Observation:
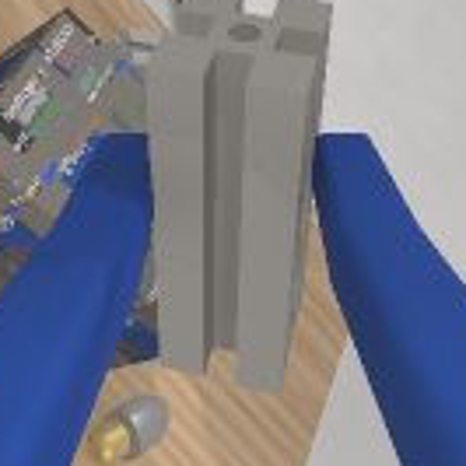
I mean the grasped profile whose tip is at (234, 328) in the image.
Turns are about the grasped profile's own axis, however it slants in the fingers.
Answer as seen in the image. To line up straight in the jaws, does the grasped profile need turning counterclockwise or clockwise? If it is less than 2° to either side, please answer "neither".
Counterclockwise
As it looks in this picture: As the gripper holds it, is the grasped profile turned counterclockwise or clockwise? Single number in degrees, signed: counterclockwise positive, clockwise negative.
-14
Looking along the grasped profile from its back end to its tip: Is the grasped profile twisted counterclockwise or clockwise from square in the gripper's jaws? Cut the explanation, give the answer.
Clockwise
